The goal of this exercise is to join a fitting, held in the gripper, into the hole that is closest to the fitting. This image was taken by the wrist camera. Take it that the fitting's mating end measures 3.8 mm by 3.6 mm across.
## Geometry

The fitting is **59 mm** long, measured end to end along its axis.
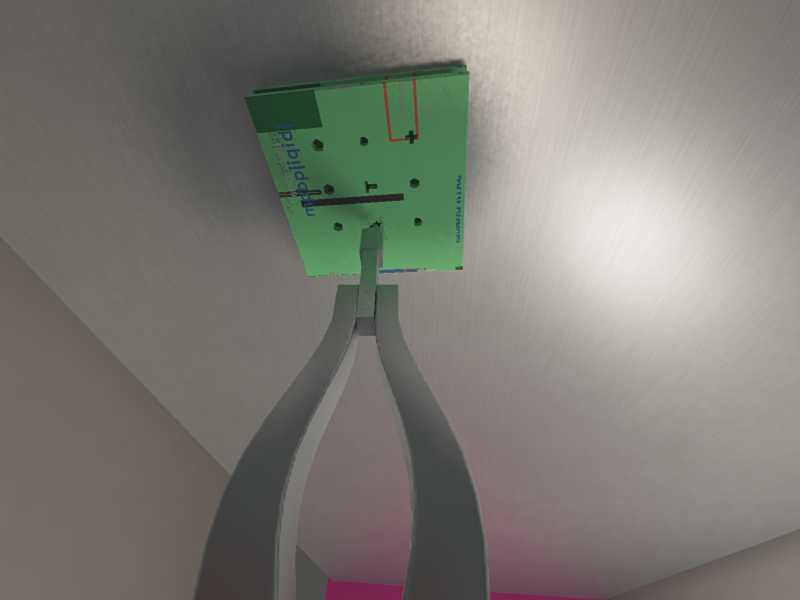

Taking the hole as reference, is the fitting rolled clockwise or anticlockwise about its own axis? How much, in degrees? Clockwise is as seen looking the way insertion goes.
Hard to tell from this view: probably between 14 degrees clockwise and 18 degrees anticlockwise. A closer look or another angle would help.
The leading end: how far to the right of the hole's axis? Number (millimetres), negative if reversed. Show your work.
Leading end at (373, 226), hole at (377, 224)
Gap along the axis ≈ 3.0 mm
Pushed straight in, it lands at (374, 222)
Its miss has a component of 2.8 px to the left
Scale that way ≈ 2.27 px/mm
Offset = 2.8 / 2.27 = 1.2 mm
Answer: -1.2
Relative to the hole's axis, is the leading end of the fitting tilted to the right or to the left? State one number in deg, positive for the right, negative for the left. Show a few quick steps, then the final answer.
Leading end at (373, 226)
50 mm back along its center line: (367, 306)
If it were straight, that would be at (358, 307)
The difference has a component of 8.7 px to the right
At about 3.01 px/mm, that's 8.7 / 3.01 = 2.9 mm
Its back end leans asin(2.9 / 50) = 3° that way, so its leading end points to the left
Answer: -3
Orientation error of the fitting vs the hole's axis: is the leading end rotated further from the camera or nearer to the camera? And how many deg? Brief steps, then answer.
Leading end at (373, 226)
50 mm back along its center line: (367, 306)
If it were straight, that would be at (358, 307)
The difference has a component of 2.1 px nearer to the camera
At about 2.09 px/mm, that's 2.1 / 2.09 = 1.0 mm
Its back end leans asin(1.0 / 50) = 1° that way, so its leading end points further from the camera
Answer: 1 degree further
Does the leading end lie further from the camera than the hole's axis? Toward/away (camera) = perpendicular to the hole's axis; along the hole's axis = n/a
No
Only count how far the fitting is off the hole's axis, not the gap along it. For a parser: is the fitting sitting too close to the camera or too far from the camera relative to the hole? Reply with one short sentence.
It is too close to the camera.
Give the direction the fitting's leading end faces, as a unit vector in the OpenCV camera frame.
[0.00, -0.69, 0.72]
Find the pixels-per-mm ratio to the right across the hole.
2.3
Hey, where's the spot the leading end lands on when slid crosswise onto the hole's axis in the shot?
(376, 228)
